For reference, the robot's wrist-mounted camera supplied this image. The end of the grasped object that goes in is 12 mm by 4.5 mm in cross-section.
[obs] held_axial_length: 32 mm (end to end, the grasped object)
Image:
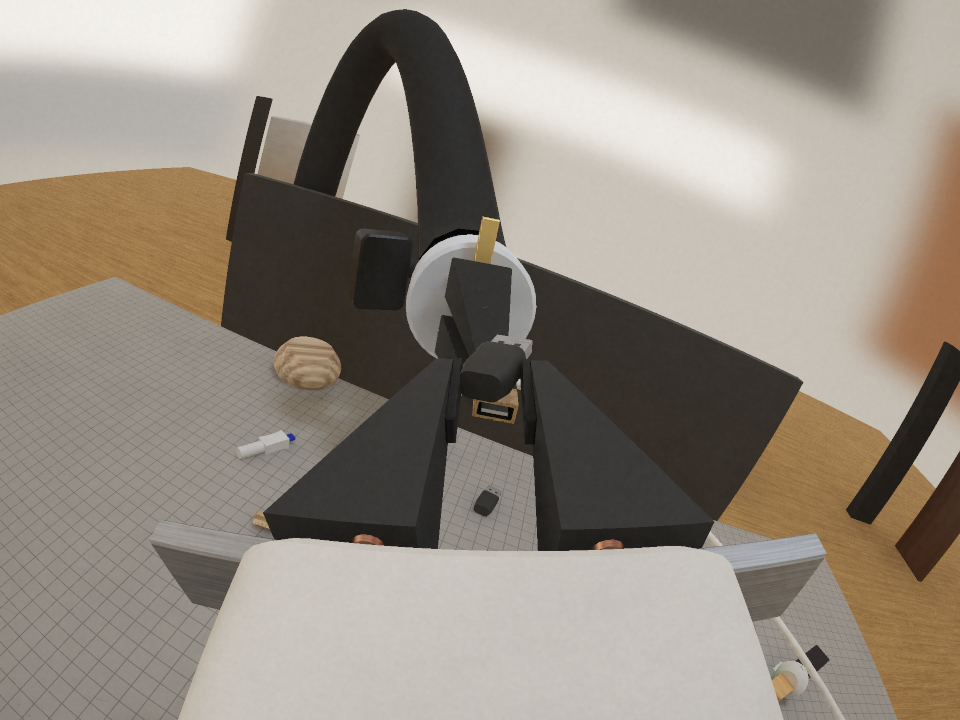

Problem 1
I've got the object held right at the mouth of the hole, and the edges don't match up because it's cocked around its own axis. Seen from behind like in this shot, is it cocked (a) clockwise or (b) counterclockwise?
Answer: b

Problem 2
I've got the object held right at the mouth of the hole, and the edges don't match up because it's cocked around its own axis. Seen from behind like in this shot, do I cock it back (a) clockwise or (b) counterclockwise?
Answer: a

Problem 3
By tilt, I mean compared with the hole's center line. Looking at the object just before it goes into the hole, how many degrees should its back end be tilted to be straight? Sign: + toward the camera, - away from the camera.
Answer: +2°

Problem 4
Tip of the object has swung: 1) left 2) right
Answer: 2

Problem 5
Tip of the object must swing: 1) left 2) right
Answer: 1

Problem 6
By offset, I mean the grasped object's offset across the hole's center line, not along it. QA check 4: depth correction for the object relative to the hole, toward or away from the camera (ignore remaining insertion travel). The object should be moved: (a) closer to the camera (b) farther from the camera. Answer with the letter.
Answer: b

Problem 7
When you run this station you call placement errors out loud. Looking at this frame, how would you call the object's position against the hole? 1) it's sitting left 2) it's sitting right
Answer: 2

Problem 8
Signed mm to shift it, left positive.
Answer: 7.4 mm

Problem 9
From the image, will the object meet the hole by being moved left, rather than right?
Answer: Yes
